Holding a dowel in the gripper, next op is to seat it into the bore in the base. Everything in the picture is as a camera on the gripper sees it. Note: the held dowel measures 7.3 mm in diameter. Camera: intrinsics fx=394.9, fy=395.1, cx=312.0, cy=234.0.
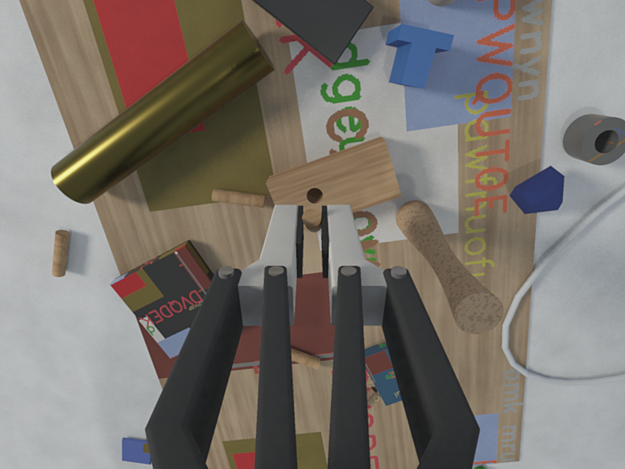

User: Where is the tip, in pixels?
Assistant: (314, 224)

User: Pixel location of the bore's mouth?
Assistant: (314, 195)

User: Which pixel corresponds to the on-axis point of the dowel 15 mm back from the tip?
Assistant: (313, 221)

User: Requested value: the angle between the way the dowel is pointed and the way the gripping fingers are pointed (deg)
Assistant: 35

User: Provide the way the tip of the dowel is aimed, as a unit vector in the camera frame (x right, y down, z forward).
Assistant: [0.04, 0.06, 1.00]

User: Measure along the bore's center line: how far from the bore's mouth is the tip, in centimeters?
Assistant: 3.6 cm

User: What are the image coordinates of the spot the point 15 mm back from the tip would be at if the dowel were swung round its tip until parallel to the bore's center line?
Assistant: (313, 236)

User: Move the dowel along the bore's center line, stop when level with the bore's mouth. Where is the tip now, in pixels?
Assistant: (314, 200)

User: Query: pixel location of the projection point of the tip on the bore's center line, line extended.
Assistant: (314, 218)

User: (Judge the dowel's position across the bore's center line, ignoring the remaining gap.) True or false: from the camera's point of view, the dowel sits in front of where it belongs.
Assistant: False

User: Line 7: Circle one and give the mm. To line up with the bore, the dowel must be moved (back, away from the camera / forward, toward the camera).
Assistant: Forward, toward the camera, 3 mm

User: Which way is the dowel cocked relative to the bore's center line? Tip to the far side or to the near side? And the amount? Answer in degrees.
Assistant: 25° to the far side
